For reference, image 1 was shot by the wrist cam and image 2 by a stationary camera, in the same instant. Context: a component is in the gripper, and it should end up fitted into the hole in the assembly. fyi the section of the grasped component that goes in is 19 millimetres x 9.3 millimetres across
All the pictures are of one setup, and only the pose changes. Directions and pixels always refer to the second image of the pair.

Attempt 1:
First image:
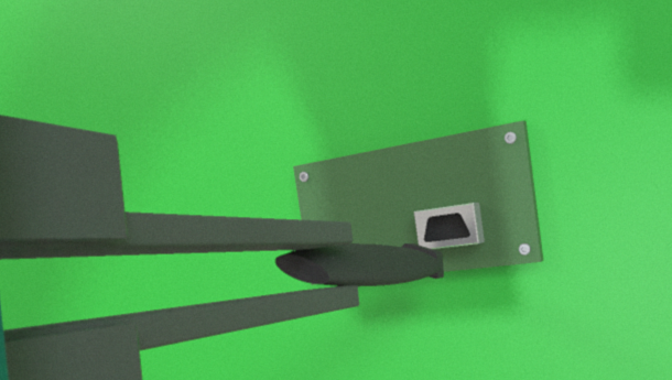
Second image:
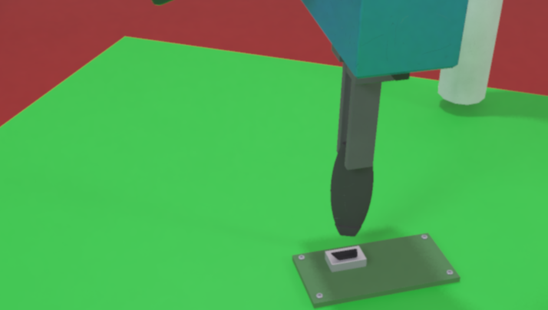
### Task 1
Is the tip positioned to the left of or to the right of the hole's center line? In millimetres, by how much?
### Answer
0.4 mm right
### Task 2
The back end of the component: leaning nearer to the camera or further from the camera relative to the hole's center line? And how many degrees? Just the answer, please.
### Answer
4.1° nearer
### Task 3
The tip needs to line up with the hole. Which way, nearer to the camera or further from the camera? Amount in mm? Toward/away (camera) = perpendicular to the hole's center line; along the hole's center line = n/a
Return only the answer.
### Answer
11.7 mm nearer
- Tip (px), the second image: (347, 232)

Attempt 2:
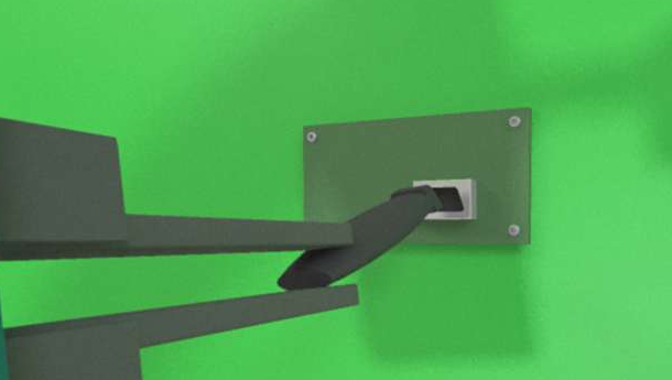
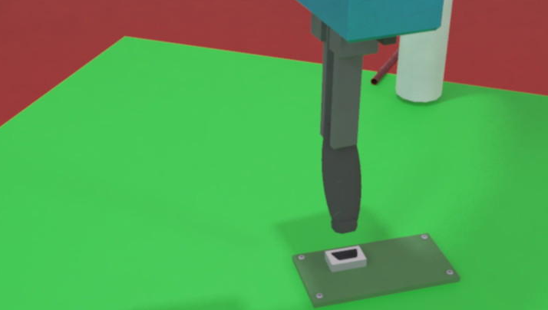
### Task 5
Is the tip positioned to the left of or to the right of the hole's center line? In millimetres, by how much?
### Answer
0.3 mm left
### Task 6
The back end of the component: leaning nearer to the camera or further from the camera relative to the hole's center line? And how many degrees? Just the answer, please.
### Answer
18.8° further
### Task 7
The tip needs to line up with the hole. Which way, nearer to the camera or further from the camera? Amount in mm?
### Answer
0.1 mm further
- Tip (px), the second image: (346, 231)

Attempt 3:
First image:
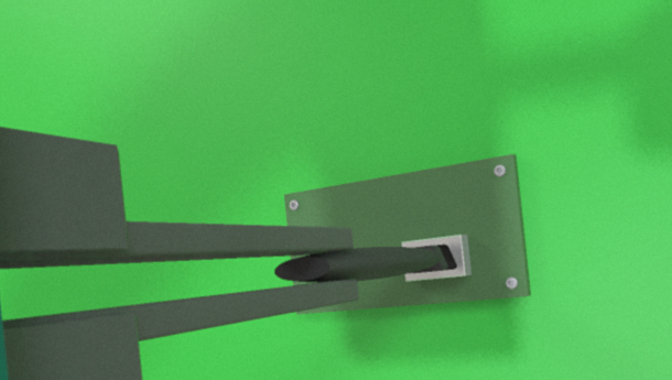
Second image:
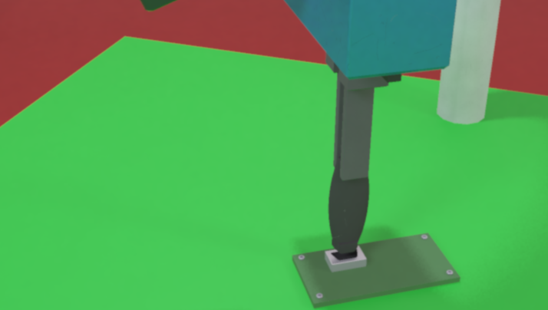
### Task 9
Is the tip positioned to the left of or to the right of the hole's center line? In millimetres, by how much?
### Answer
0.0 mm
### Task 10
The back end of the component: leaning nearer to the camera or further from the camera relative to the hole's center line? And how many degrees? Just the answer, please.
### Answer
0.0°
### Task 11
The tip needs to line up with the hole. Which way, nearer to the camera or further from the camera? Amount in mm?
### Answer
0.0 mm
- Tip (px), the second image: (346, 249)

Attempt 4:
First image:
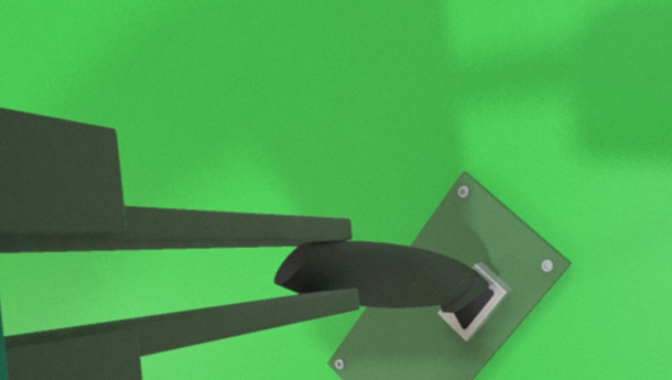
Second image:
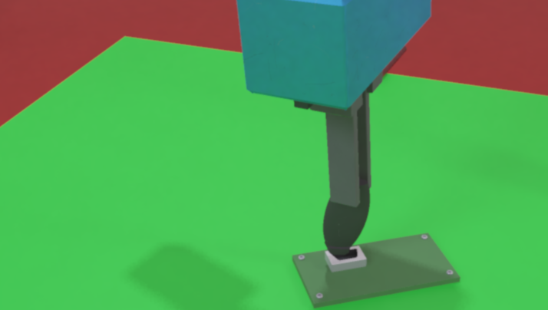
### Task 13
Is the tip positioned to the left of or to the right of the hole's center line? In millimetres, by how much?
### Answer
5.8 mm left
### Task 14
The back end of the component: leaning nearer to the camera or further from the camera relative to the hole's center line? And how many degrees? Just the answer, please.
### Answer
18.1° nearer
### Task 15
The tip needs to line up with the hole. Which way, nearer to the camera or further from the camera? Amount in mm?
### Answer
3.7 mm further
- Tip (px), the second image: (337, 250)
